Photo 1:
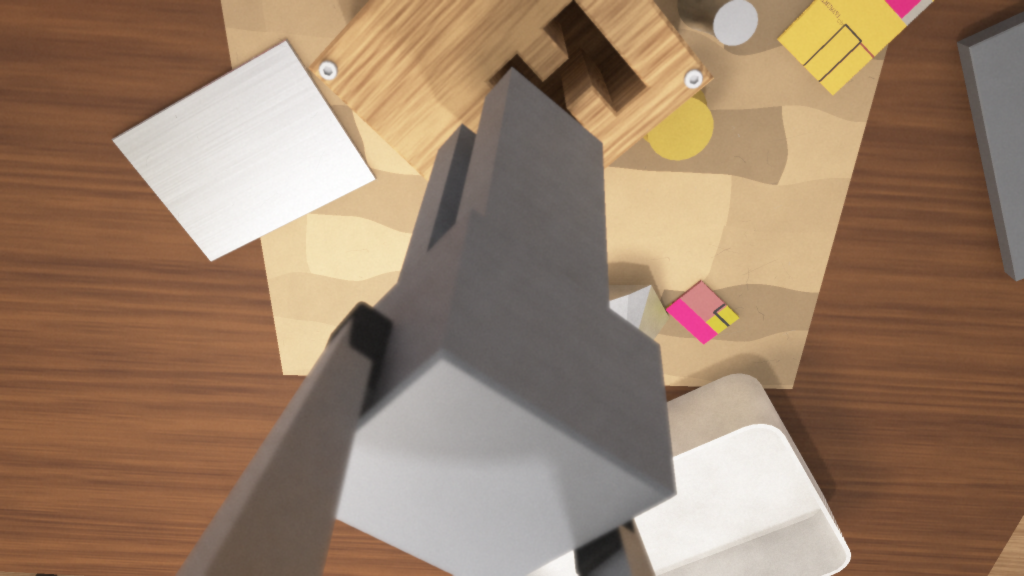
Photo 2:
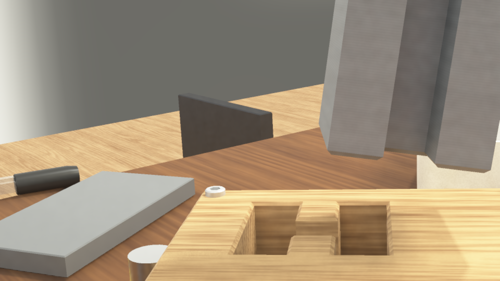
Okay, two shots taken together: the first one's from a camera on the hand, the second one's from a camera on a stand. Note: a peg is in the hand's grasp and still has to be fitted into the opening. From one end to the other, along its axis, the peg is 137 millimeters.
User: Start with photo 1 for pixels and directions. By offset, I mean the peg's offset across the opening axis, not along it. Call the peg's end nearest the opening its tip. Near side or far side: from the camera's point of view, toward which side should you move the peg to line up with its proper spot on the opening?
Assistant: Near side
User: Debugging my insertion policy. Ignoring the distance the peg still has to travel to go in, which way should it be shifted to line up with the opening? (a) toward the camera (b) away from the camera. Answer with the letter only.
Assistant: a
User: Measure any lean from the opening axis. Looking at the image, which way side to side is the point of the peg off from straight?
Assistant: Right
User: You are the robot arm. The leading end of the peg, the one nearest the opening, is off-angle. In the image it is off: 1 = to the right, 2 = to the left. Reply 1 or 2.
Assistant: 1
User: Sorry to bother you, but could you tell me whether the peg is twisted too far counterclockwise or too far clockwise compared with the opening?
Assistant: Counterclockwise
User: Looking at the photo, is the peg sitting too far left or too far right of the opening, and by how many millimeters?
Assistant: Too far left, 18 mm
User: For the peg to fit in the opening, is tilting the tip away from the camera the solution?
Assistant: Yes
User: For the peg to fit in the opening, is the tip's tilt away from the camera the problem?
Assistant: No
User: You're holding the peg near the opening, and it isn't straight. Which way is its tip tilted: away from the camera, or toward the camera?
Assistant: toward
